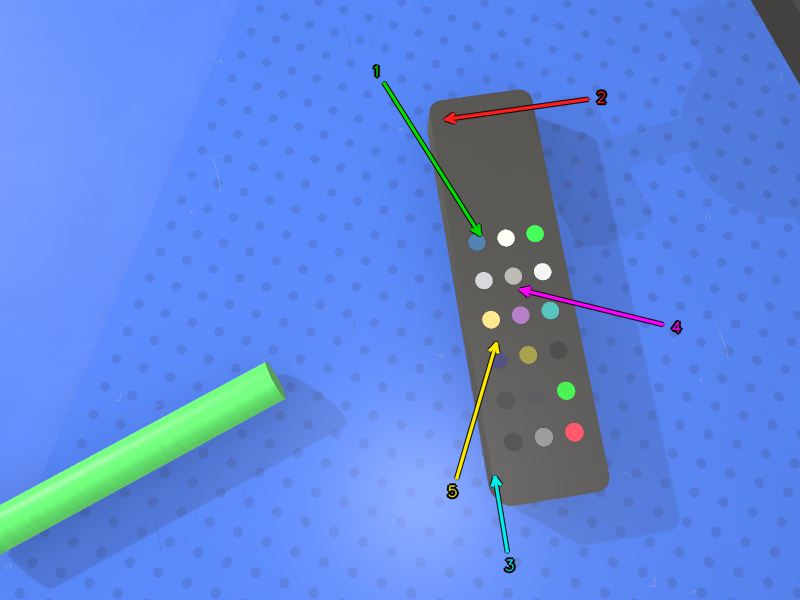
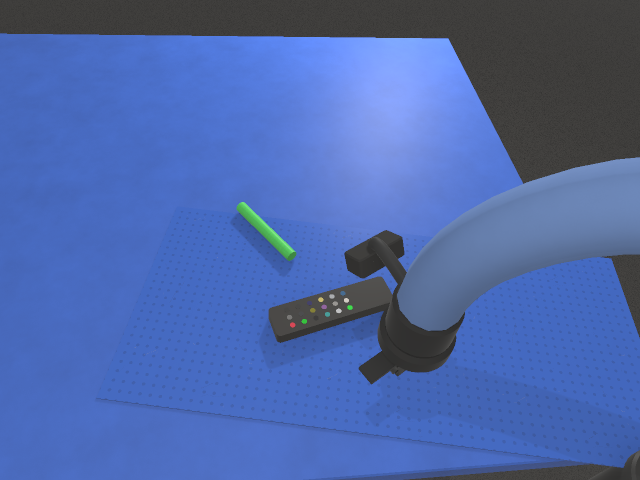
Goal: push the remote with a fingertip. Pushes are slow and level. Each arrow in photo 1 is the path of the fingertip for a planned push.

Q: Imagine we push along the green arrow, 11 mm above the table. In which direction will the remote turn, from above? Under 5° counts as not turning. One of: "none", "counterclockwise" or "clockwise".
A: clockwise

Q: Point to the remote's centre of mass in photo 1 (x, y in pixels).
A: (511, 290)
